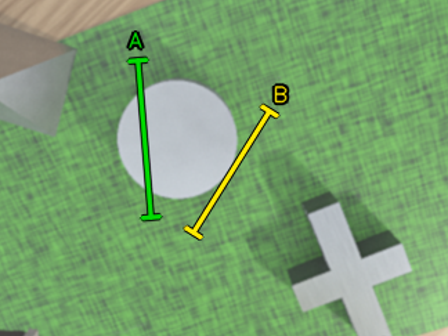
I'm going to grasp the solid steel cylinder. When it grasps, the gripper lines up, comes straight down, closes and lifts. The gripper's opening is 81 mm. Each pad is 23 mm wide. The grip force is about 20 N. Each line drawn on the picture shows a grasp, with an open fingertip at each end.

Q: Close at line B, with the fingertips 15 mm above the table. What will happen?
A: It slips out as the fingers close.
